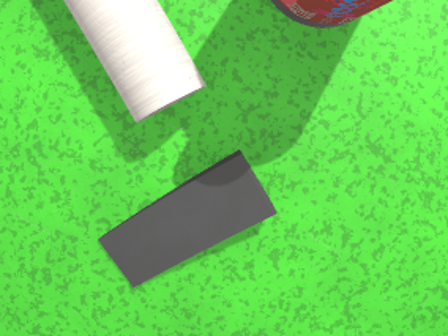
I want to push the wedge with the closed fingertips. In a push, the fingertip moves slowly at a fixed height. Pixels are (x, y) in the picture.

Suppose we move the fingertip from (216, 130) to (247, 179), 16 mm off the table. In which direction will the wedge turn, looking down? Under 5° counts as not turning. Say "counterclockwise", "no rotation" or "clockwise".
clockwise
